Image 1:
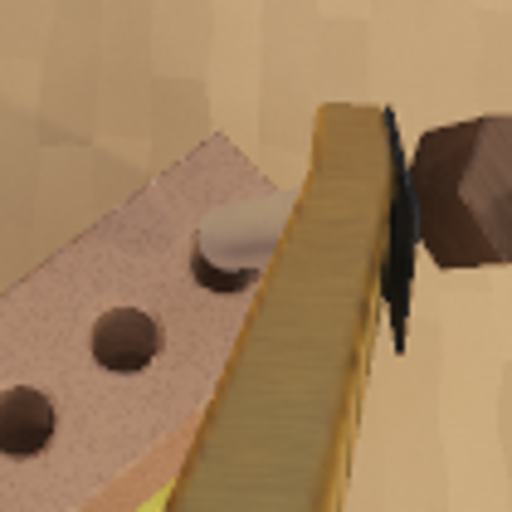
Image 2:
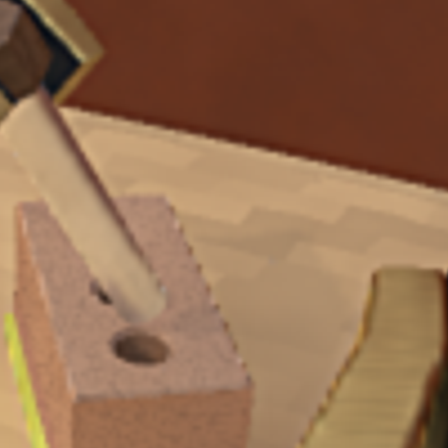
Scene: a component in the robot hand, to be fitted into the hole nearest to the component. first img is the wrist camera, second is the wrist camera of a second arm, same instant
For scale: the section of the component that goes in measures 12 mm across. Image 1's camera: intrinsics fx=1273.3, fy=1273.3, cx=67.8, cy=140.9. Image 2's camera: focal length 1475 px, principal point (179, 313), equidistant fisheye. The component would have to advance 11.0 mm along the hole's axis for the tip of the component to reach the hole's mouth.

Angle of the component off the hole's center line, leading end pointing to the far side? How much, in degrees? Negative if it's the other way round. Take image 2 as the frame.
16

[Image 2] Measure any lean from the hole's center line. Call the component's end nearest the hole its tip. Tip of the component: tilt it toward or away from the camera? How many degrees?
Toward, 16°

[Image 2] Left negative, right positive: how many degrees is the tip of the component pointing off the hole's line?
26°

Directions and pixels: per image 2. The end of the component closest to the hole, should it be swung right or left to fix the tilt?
It should be swung left.
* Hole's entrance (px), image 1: (224, 258)
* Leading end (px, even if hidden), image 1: (226, 237)
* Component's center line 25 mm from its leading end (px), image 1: (294, 226)
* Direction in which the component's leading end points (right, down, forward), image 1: [-0.33, 0.14, 0.93]
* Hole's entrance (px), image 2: (142, 345)
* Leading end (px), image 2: (144, 305)
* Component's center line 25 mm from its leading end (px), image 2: (98, 232)
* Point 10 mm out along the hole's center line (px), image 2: (145, 309)
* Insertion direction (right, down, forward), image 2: [-0.07, 0.83, 0.55]
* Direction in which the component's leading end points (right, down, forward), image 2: [0.37, 0.62, 0.69]
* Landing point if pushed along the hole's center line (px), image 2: (141, 345)
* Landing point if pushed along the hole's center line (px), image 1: (224, 260)

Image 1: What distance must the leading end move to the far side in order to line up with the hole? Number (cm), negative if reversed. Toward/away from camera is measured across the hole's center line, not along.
0.03
